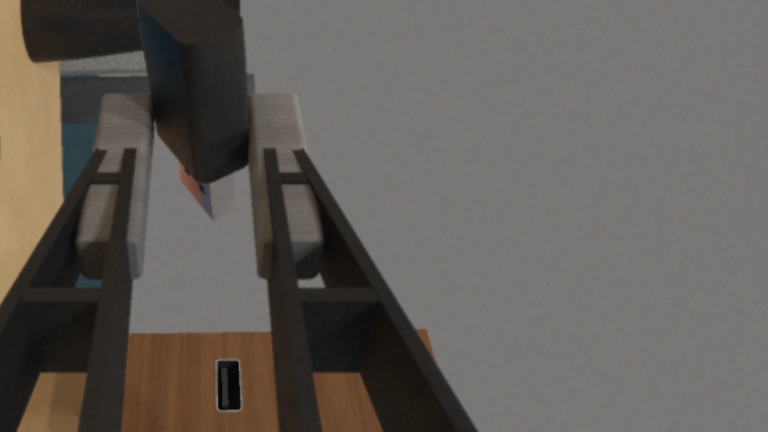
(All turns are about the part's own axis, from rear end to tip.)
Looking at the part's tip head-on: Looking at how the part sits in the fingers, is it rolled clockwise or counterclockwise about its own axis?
Clockwise
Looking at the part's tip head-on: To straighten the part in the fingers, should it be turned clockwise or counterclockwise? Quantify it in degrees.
29.7° counterclockwise
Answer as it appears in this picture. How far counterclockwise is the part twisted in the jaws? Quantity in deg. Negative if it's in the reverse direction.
+29.7
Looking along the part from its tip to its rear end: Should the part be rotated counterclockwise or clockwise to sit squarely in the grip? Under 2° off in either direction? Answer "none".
Counterclockwise
